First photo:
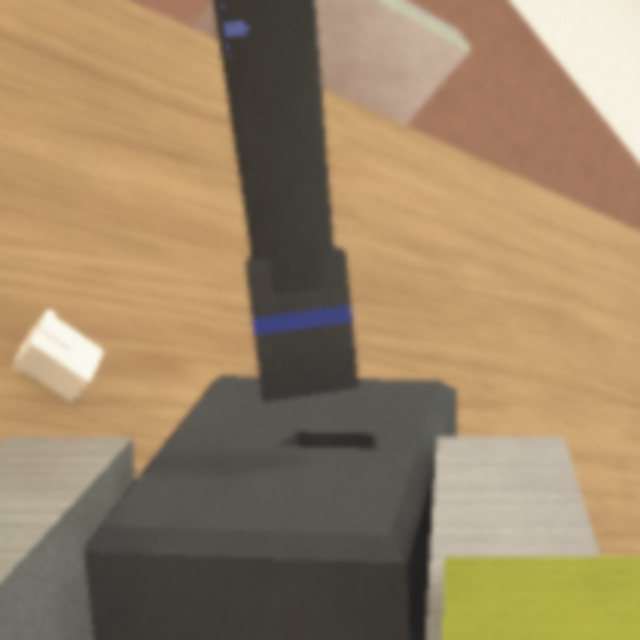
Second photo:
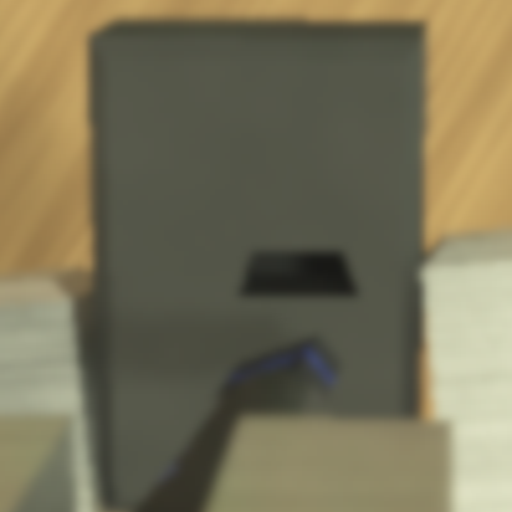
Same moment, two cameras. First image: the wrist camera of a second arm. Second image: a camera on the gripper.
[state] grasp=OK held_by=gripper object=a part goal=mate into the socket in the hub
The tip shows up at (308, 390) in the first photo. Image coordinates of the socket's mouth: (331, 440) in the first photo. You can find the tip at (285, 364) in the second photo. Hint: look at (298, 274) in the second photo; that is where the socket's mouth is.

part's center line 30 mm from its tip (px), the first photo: (268, 35)
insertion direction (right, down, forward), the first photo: [0.01, 0.93, 0.37]
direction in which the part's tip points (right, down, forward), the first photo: [0.07, 0.93, 0.35]
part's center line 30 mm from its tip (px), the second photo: (225, 463)
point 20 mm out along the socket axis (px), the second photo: (279, 328)
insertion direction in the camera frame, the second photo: [0.04, -0.25, 0.97]
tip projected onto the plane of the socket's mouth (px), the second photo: (291, 344)
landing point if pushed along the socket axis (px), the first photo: (313, 464)
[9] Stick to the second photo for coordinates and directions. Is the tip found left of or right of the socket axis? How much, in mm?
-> left, 0.6 mm
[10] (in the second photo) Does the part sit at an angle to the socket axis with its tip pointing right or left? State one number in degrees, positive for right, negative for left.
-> 3
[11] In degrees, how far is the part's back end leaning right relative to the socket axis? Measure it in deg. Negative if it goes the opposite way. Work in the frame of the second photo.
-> -3
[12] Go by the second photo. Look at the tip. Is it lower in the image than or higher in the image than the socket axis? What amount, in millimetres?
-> lower, 5.8 mm
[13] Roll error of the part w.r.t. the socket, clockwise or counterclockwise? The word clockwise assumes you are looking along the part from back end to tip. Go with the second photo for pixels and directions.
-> counterclockwise
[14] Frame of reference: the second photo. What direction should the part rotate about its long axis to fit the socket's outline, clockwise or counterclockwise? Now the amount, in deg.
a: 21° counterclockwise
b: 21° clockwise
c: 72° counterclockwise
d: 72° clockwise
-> b
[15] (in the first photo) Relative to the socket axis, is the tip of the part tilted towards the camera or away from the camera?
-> towards
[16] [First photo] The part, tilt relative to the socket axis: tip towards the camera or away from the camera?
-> towards
